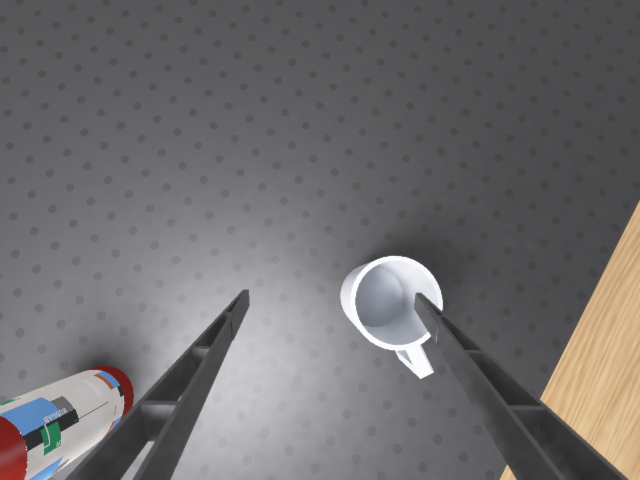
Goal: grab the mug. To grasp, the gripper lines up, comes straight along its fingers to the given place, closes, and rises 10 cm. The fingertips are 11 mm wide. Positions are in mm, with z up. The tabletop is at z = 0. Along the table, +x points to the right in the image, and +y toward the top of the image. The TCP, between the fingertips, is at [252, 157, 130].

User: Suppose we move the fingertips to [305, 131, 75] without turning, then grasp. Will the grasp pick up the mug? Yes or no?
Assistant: Yes

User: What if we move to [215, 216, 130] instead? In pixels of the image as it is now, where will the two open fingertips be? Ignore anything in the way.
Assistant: [198, 207] and [356, 210]

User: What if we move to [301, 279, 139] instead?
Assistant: [326, 113] and [482, 117]

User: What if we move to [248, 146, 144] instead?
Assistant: [236, 317] and [417, 320]

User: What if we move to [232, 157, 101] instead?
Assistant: [231, 295] and [374, 297]

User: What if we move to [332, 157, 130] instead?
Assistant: [374, 297] and [537, 300]

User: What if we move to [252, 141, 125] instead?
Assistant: [250, 322] and [412, 325]

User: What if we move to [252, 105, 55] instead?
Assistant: [267, 353] and [388, 355]

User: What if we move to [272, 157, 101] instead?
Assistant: [285, 295] and [427, 297]
